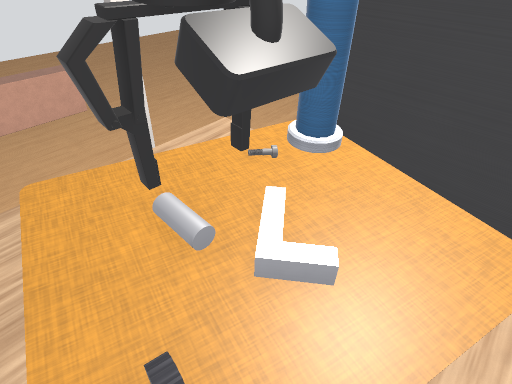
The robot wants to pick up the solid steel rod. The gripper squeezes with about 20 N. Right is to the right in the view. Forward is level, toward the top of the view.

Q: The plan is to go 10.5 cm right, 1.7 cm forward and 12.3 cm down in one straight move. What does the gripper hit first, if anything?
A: The L-shaped steel piece
